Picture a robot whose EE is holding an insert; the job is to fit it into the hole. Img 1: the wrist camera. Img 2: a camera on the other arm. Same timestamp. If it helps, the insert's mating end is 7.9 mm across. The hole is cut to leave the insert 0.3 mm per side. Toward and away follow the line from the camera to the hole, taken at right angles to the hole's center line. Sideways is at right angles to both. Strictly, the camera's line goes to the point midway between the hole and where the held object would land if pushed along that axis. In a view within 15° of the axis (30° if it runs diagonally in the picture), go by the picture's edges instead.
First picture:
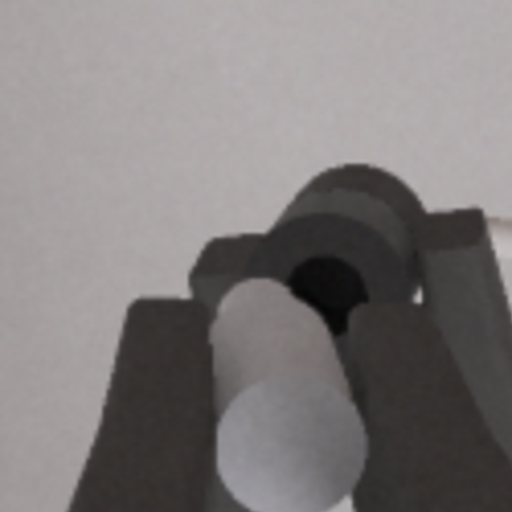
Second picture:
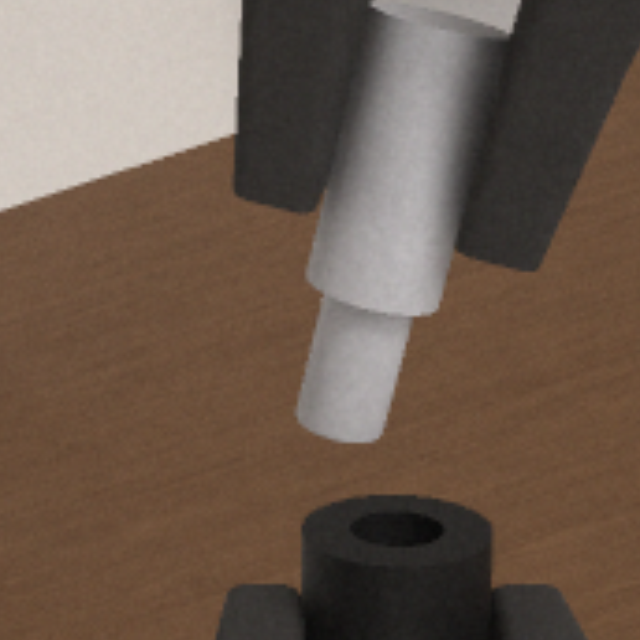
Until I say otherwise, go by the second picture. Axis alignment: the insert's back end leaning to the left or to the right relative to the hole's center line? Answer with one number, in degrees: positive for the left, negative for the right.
-13
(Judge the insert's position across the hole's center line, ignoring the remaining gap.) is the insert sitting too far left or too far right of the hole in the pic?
too far left
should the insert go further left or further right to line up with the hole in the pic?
further right
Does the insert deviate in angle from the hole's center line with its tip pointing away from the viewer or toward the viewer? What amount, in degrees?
Away, 3 degrees
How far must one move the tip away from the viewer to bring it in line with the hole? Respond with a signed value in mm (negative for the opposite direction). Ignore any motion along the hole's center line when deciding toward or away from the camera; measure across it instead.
-0.4
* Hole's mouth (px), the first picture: [326, 296]
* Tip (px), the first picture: [258, 317]
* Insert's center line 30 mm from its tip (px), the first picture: [284, 422]
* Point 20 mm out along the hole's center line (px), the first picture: [299, 348]
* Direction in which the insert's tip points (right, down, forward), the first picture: [0.00, -0.14, 0.99]
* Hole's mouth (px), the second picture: [397, 528]
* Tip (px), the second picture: [338, 425]
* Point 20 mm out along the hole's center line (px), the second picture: [401, 311]
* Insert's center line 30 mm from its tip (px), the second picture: [422, 91]
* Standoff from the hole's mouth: 9.5 mm
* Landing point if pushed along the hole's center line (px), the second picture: [337, 525]
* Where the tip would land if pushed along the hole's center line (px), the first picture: [273, 294]
